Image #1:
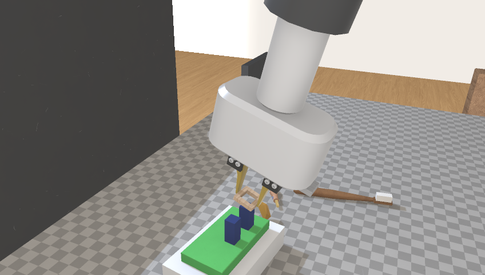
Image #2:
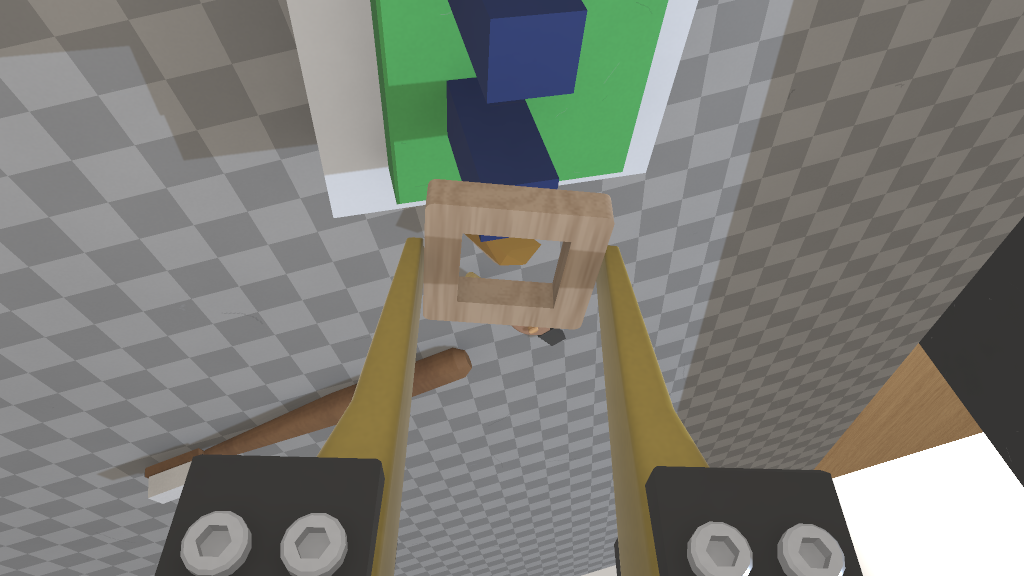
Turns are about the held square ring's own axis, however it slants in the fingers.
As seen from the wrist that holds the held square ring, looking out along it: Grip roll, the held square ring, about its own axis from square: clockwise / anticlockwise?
clockwise
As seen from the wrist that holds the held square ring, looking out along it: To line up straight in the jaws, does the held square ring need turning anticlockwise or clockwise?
anticlockwise
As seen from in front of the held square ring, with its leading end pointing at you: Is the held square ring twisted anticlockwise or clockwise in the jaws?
anticlockwise
